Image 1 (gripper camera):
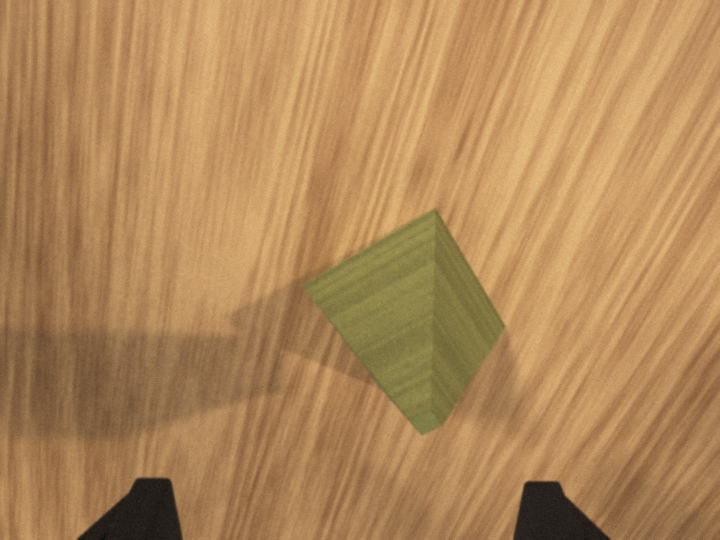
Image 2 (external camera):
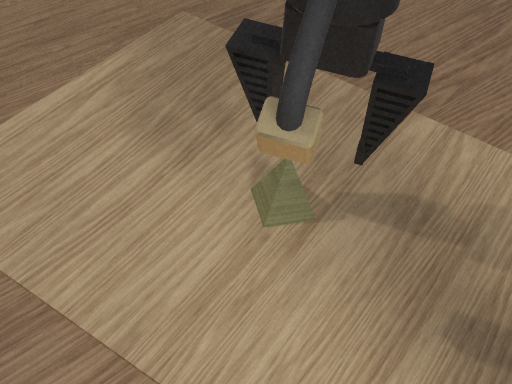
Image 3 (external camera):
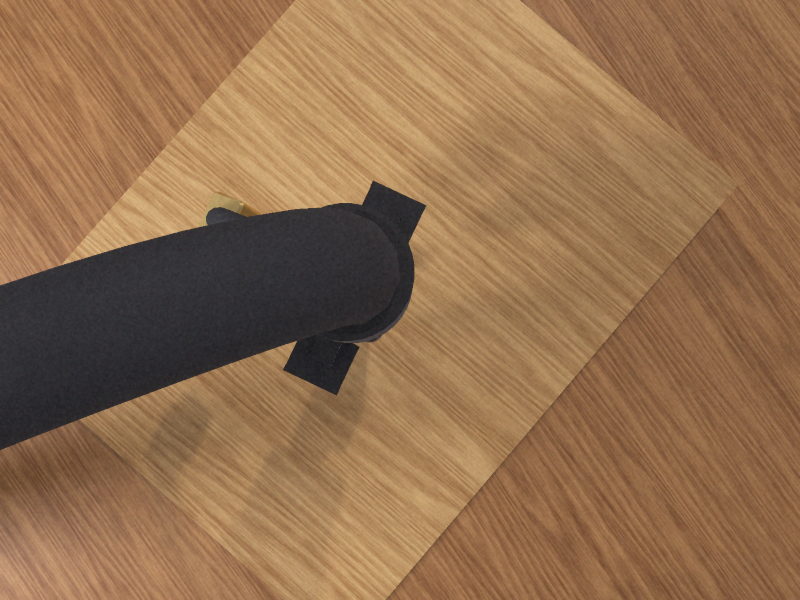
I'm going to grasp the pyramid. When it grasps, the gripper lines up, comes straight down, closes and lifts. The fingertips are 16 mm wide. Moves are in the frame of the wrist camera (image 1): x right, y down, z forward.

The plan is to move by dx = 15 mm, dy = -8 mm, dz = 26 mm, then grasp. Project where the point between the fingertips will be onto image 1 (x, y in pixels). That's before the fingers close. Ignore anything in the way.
(418, 427)

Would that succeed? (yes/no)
no

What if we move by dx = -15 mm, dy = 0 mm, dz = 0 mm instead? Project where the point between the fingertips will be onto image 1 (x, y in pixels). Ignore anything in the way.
(264, 517)

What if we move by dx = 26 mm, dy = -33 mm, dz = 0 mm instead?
(495, 331)
